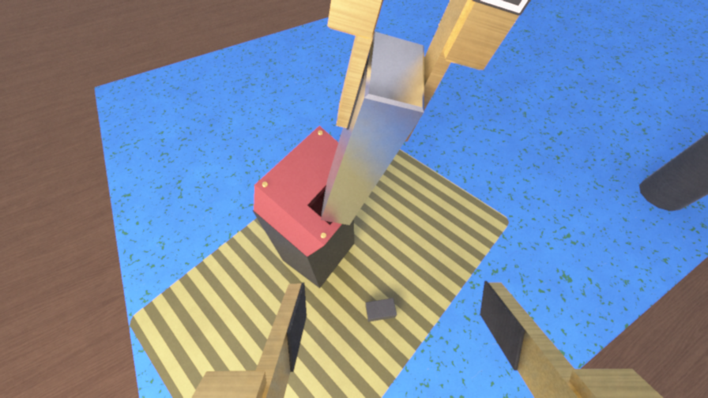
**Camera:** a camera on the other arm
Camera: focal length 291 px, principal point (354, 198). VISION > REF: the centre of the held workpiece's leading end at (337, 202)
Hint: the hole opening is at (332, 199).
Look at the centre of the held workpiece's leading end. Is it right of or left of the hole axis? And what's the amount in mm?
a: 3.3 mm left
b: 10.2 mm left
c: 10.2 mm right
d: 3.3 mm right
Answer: d

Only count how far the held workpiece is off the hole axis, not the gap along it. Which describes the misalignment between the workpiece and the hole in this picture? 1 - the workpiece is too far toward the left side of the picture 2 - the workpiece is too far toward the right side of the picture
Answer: 2

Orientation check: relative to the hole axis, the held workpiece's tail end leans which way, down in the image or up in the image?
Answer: Up

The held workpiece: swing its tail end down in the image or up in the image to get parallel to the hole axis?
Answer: Down

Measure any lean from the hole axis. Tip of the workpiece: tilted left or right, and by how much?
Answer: Right by 6.1°

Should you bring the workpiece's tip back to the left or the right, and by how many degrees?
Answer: The left, 6.1°

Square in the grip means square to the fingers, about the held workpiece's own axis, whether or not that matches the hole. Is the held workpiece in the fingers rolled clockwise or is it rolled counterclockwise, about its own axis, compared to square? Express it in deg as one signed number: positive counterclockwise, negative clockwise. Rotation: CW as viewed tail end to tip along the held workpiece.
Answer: 0.0

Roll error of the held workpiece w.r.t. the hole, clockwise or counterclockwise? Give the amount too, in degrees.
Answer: 30.5° counterclockwise

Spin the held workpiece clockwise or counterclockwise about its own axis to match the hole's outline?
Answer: Clockwise

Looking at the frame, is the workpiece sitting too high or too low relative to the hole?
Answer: Too low

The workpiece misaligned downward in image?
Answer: Yes

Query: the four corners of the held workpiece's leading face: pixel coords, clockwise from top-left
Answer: (328, 182), (352, 186), (347, 223), (322, 219)

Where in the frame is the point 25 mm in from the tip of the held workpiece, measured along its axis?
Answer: (343, 189)

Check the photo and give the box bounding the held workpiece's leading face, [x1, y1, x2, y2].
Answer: [322, 182, 352, 223]

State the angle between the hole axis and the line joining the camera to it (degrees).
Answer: 22.9

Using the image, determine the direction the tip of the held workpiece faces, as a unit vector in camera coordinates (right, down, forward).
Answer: [-0.22, 0.39, 0.90]

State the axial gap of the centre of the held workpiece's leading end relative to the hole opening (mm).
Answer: 4.0

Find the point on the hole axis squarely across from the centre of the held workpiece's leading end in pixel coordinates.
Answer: (334, 197)
